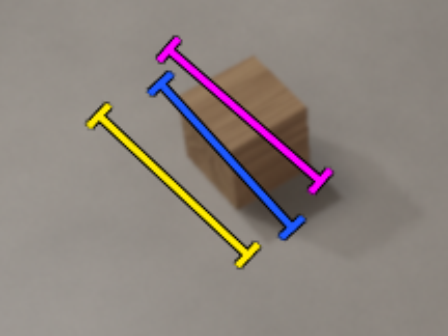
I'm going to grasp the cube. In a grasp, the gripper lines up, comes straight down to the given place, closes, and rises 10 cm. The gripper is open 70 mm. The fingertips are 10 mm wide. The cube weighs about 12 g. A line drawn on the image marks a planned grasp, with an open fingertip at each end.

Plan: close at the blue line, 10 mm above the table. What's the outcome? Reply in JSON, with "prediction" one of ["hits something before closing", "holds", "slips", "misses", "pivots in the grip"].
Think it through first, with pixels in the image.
Open fingertips: [160, 83] and [292, 227]
Way in: clear.
The fingers overlap it by 17 mm from their tips.
Width at the pads: 26 mm
Once gripped, the pads press on it head-on.
Weight: about 12 g
Center of mass: [245, 132], 8 mm horizontally from the middle of where it's gripped
The pads can hold that.
Answer: {"prediction": "holds"}
